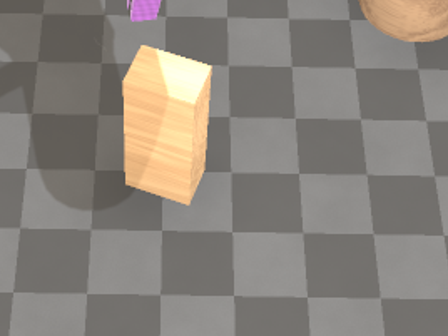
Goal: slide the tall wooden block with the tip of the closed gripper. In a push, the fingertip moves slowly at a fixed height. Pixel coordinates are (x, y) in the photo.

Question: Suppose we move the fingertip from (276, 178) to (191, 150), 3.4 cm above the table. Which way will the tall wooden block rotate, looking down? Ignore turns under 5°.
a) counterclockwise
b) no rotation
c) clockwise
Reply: b

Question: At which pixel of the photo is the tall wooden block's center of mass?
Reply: (166, 128)

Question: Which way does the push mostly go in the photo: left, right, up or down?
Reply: left
